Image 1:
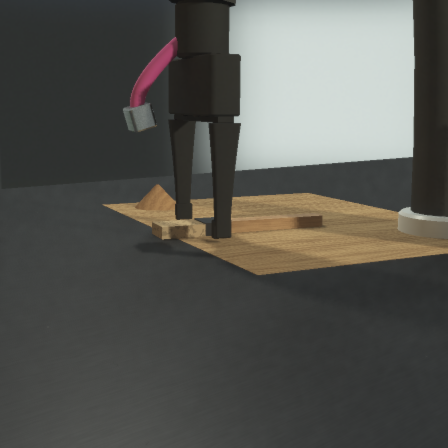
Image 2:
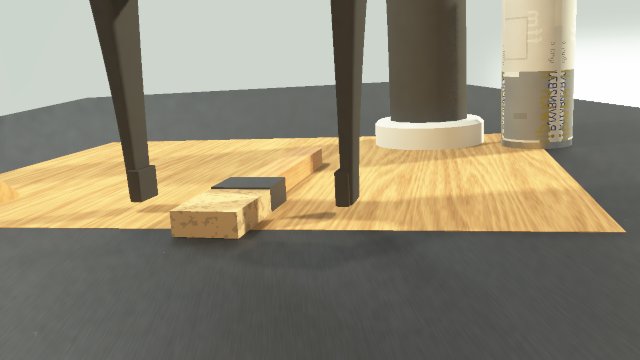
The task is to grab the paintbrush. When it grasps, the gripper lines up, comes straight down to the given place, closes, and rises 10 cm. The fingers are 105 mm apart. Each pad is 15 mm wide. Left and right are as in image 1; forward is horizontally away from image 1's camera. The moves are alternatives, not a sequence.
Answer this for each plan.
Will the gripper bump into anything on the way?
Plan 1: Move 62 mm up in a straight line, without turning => No
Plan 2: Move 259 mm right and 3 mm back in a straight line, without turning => Yes
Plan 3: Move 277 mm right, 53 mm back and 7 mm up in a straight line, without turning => Yes
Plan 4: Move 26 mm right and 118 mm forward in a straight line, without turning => Yes
